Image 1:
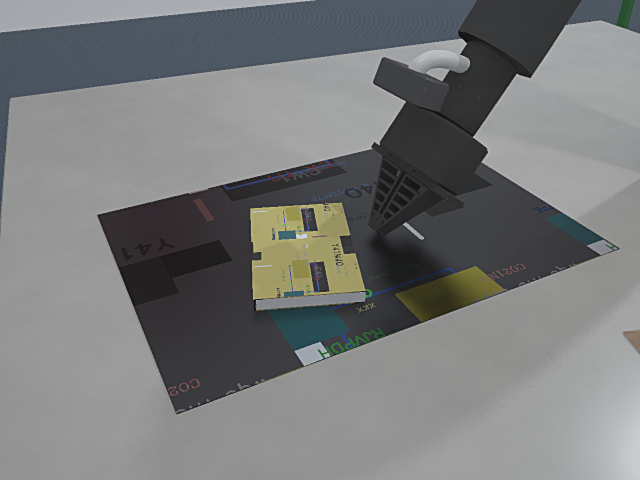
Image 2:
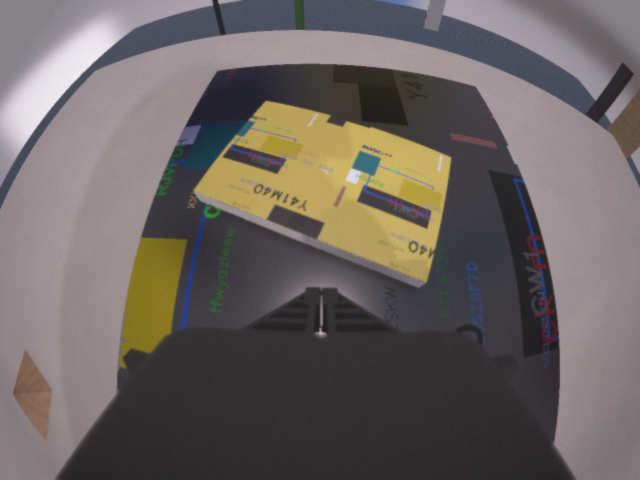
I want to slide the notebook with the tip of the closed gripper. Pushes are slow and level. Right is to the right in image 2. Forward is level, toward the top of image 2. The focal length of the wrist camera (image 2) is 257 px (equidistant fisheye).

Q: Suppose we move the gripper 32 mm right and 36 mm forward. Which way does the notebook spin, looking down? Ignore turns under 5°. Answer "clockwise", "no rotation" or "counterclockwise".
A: counterclockwise

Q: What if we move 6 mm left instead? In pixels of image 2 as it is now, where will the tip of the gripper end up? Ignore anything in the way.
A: (309, 301)

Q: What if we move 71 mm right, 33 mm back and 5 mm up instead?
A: (470, 359)

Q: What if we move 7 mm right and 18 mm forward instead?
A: (336, 263)

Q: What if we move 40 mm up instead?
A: (321, 280)
